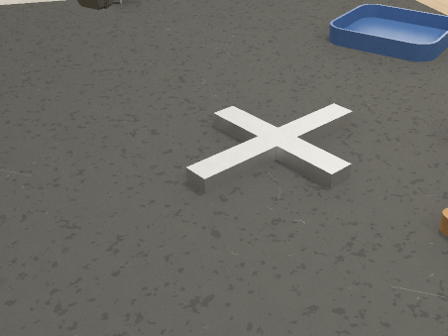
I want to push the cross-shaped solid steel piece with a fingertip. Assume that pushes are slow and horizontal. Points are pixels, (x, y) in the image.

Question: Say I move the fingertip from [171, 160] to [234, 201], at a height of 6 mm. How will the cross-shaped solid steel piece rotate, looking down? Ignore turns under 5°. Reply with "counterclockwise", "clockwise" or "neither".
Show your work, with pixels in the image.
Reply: In the image, it goes mostly right.
The center of mass is at [277, 143].
The push's line passes below the center of mass.
Pushing right, below the center of mass, turns it counterclockwise.
Answer: counterclockwise
